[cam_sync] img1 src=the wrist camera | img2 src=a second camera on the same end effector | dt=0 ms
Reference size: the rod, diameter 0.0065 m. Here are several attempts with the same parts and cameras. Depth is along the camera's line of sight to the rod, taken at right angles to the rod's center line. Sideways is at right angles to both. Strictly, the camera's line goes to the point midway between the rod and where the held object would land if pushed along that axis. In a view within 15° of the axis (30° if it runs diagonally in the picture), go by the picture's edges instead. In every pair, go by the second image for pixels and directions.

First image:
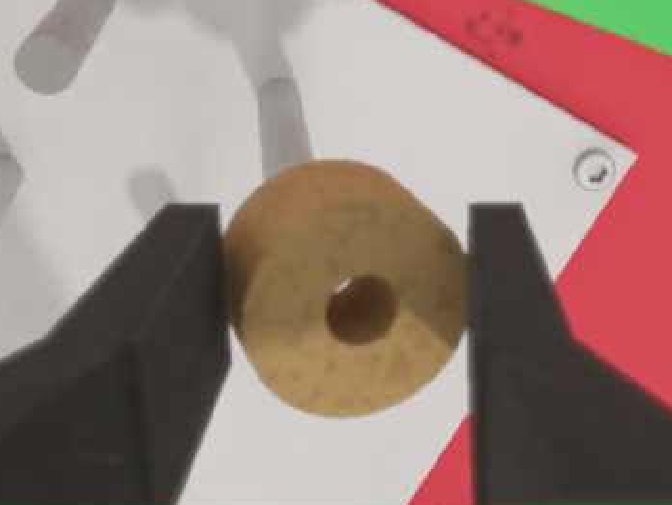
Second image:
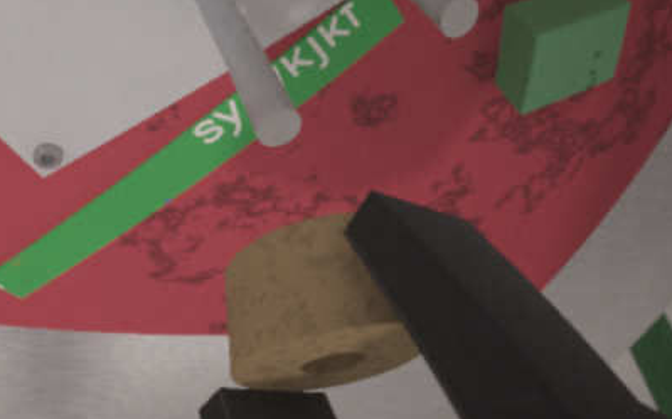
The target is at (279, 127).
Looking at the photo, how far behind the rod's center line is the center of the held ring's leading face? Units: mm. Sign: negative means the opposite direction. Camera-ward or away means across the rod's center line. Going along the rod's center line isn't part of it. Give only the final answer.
1
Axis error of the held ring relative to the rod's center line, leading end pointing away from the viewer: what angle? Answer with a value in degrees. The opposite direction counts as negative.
-7
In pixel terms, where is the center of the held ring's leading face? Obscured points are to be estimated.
(318, 262)
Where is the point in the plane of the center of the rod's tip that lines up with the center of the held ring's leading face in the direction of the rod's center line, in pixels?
(268, 139)
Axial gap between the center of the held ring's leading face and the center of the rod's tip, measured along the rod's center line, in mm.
21 mm

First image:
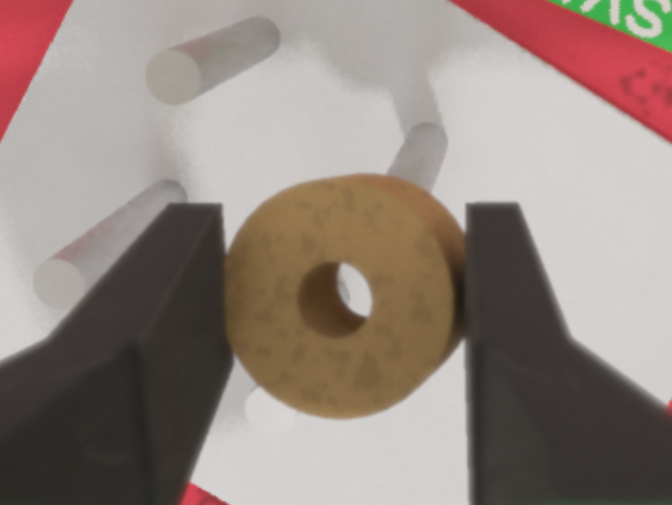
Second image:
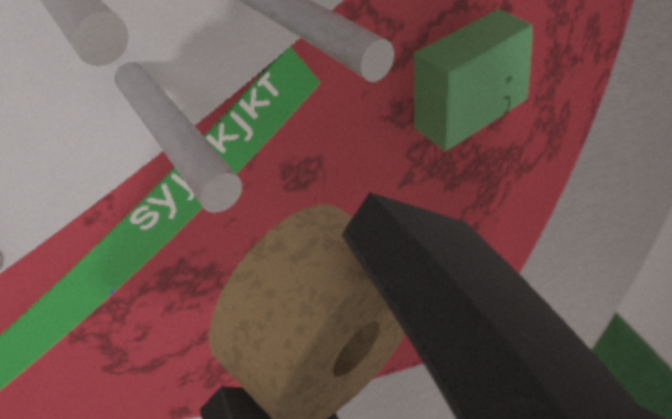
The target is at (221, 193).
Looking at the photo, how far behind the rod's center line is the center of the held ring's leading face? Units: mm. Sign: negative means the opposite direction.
-1
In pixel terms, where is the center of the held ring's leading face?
(284, 289)
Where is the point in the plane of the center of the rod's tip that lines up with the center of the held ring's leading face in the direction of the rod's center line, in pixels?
(213, 191)
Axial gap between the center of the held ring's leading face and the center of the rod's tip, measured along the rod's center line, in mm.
21 mm

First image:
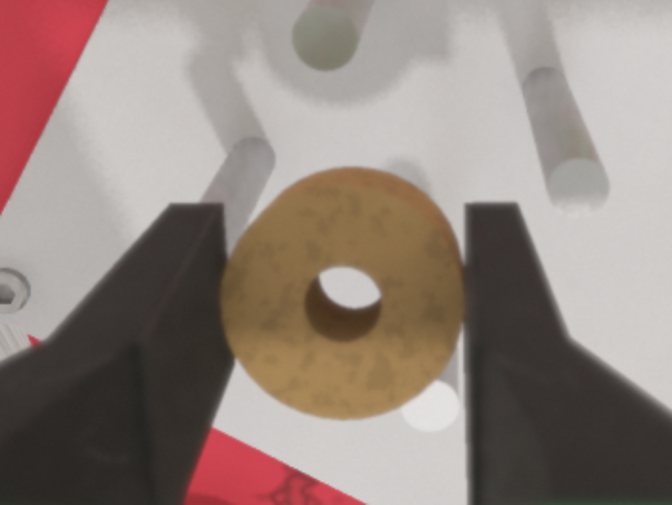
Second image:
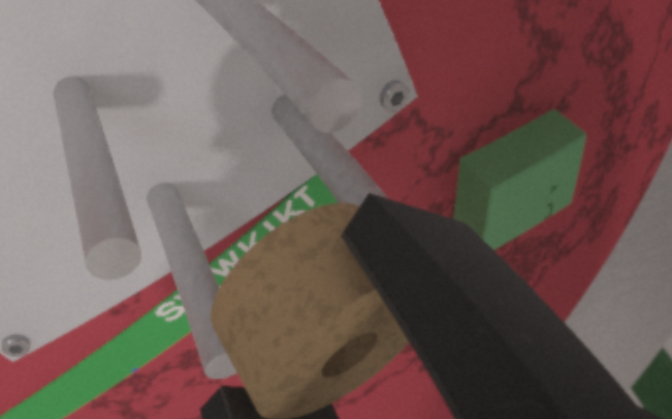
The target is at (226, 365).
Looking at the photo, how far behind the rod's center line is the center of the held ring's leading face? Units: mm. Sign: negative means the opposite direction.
-20
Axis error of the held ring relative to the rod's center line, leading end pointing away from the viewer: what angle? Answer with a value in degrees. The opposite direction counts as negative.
-7
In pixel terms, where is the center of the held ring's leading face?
(295, 277)
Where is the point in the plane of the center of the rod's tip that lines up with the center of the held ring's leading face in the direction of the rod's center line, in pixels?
(275, 242)
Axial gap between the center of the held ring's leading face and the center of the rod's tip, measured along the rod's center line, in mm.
6 mm
